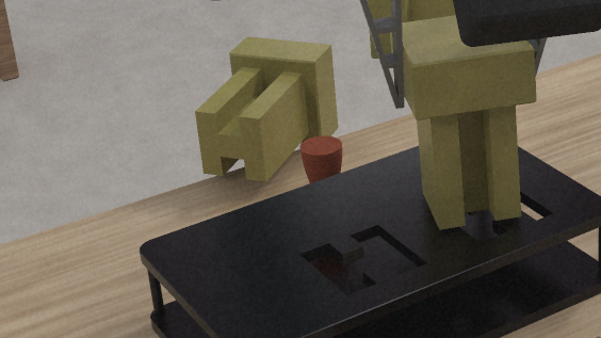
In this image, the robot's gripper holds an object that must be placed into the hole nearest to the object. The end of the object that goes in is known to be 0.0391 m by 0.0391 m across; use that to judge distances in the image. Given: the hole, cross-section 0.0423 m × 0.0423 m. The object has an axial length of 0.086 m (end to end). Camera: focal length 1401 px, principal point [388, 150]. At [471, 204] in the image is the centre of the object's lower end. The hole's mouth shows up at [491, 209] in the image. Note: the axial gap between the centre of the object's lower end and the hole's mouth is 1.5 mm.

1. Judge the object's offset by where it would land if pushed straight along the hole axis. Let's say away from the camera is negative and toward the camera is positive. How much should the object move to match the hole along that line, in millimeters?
+2.4 mm

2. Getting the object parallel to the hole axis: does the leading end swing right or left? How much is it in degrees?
2° left

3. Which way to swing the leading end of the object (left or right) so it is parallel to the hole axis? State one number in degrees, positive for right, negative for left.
-2

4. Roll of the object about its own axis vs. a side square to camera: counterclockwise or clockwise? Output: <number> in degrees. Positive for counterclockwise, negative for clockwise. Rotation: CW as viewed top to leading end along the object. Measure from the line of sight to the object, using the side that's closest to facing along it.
11

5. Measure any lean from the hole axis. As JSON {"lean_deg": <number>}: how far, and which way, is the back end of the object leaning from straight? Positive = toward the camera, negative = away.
{"lean_deg": -3}

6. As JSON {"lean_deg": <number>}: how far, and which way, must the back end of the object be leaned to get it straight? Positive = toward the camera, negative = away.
{"lean_deg": 3}

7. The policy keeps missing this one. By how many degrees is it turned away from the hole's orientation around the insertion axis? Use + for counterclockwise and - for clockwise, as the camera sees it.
-22°

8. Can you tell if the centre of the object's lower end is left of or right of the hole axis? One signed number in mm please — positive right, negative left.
-9.4

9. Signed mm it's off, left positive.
9.4 mm
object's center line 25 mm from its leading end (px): [467, 157]
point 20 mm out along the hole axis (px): [489, 172]
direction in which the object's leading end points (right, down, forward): [0.09, 0.90, 0.43]
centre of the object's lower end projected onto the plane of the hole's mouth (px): [471, 207]
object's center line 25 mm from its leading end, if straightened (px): [469, 158]
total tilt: 3°
